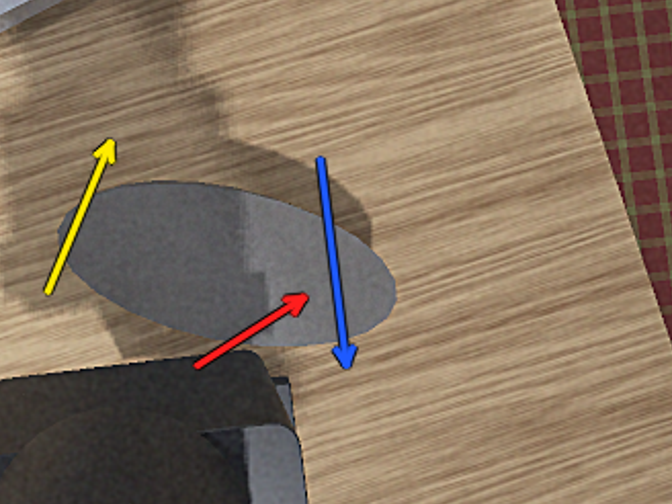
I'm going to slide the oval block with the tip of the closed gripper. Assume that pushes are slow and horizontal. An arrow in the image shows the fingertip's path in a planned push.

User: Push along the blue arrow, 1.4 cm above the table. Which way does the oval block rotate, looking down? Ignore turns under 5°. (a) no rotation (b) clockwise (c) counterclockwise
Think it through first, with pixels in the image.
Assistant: The push goes from (320, 159) to (346, 364).
In the image, it goes mostly down.
The center of mass is at (223, 258).
The push's line passes right of the center of mass.
Pushing down, right of the center of mass, turns it clockwise.
Answer: b
